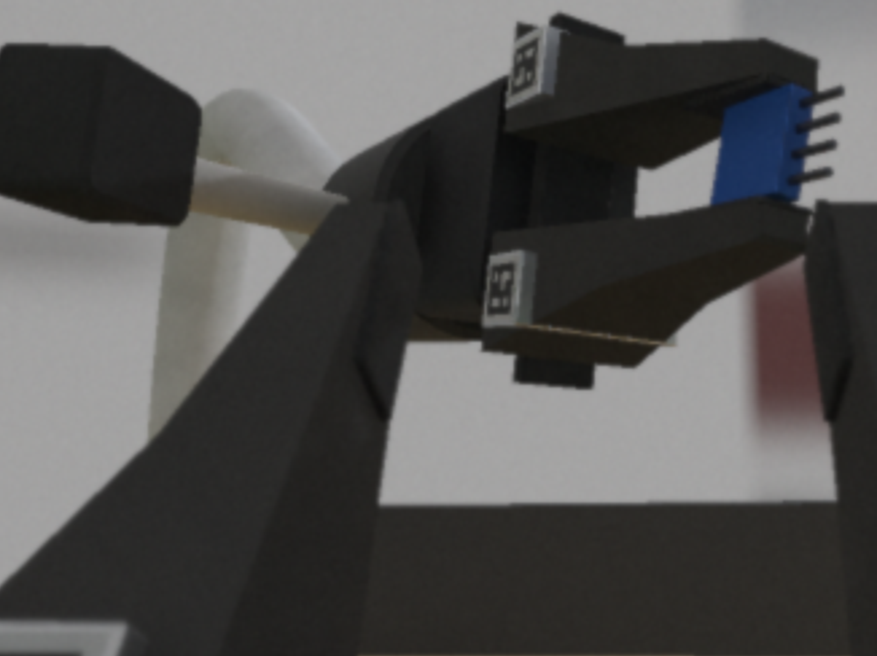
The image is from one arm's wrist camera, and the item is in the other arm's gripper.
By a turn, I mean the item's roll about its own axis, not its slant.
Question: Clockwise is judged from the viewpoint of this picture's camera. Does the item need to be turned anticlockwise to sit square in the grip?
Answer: yes

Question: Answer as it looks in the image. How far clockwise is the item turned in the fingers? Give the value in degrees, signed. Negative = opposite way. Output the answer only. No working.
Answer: 6

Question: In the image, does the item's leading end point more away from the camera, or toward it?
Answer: toward
